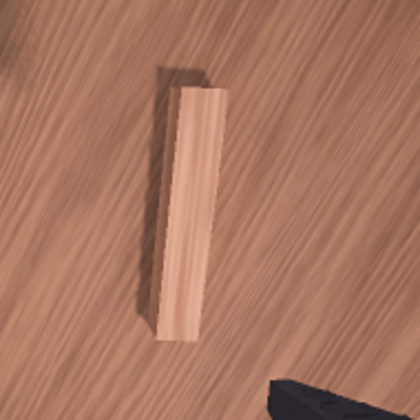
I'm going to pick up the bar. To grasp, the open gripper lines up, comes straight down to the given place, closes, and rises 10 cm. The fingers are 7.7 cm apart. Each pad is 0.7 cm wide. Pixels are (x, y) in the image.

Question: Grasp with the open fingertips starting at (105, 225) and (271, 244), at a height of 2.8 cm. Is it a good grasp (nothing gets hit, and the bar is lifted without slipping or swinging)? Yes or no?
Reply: No
